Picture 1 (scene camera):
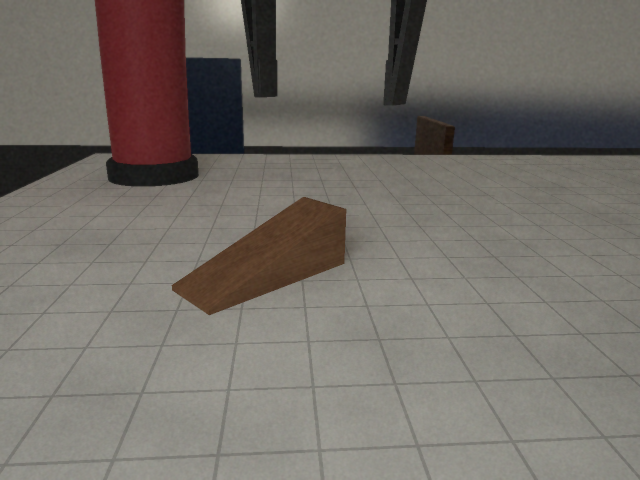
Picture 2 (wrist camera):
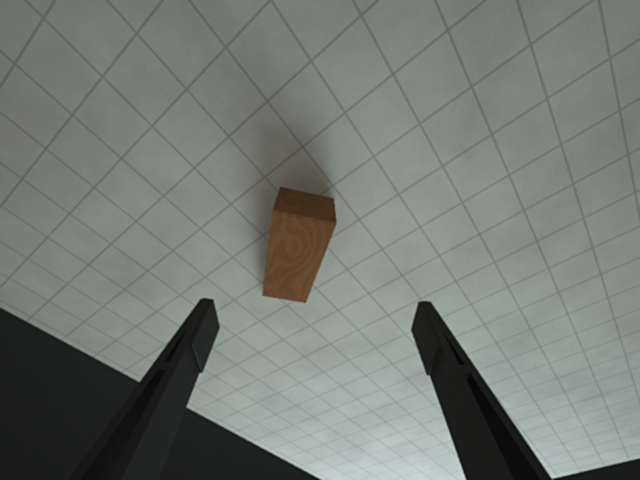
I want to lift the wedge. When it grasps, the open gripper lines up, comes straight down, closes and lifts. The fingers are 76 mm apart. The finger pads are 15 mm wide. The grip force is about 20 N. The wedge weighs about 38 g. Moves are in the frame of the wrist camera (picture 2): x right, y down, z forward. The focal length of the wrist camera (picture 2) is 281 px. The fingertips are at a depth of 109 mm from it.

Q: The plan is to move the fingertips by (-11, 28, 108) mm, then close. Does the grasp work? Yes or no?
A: No
